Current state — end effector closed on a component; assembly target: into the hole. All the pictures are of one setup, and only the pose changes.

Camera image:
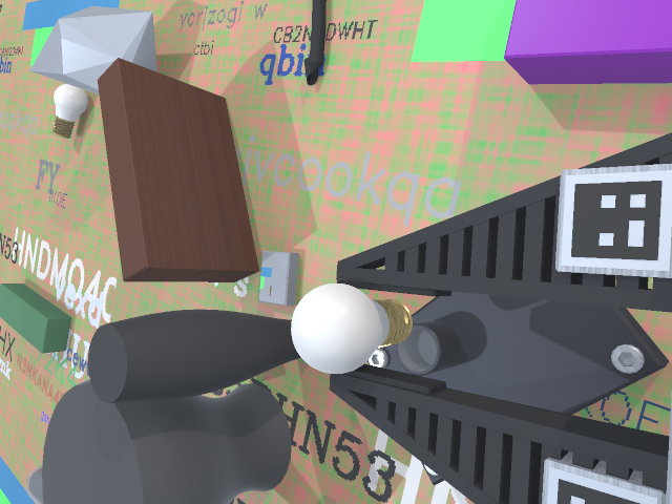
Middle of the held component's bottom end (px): (393, 321)

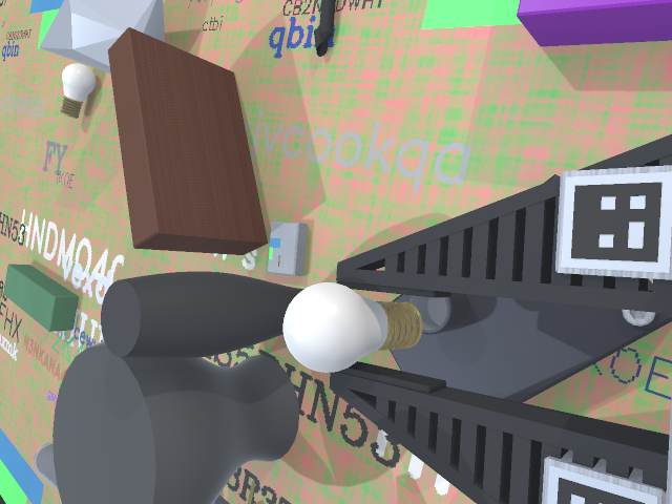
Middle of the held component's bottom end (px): (406, 325)
